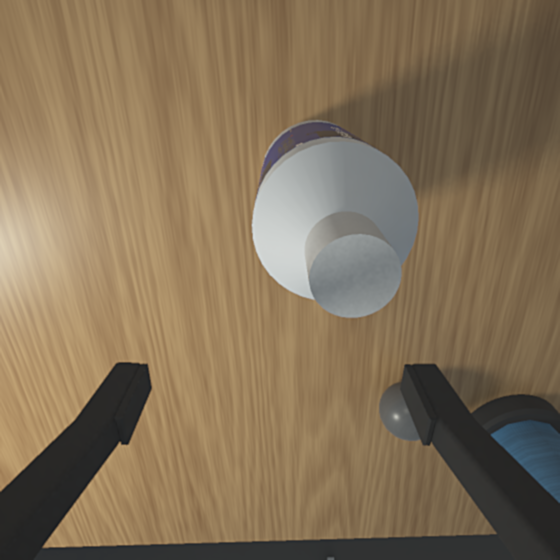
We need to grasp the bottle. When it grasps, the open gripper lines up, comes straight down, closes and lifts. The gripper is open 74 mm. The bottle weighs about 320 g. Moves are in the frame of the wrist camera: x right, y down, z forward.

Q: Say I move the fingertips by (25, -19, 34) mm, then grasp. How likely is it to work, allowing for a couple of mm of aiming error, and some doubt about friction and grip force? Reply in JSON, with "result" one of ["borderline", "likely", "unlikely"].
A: {"result": "unlikely"}

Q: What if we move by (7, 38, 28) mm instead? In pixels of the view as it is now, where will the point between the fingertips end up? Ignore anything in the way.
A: (297, 461)

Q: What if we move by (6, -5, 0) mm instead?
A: (297, 358)

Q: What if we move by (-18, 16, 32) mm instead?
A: (229, 399)

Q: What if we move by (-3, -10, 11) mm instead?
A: (267, 336)
